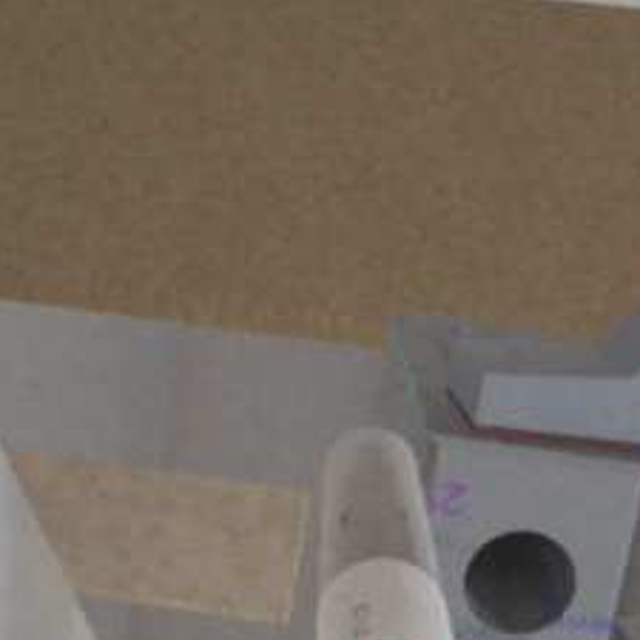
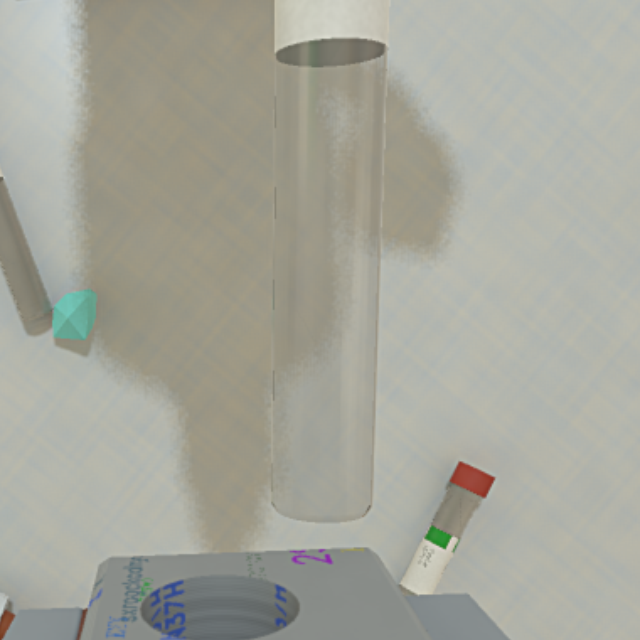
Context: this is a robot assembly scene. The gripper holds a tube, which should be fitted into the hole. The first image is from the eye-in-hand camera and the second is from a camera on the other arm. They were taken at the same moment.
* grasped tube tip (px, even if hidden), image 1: [370, 470]
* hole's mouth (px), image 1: [519, 583]
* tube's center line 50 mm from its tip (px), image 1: [381, 611]
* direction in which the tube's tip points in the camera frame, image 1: [0.02, -0.26, 0.97]
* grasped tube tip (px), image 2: [321, 509]
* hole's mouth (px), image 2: [219, 605]
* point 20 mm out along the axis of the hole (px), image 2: [212, 400]
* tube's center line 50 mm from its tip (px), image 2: [329, 74]
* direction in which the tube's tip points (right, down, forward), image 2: [0.01, 0.98, 0.18]
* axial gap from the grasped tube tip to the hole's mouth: 2 mm
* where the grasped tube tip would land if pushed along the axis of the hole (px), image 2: [321, 523]
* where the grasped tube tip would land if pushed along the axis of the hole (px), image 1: [370, 466]
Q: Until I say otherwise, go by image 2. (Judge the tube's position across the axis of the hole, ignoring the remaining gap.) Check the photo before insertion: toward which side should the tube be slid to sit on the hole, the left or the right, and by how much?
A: The left, 11 mm
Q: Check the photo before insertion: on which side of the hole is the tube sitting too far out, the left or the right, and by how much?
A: The right, 11 mm
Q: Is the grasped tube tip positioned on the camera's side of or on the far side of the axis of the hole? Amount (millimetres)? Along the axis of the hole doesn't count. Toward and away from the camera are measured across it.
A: far side, 24 mm
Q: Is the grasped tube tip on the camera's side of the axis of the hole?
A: no
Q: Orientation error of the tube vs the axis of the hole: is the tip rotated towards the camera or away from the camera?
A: towards
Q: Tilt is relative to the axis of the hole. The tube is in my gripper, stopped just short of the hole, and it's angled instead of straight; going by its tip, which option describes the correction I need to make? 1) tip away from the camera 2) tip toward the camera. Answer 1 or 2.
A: 1
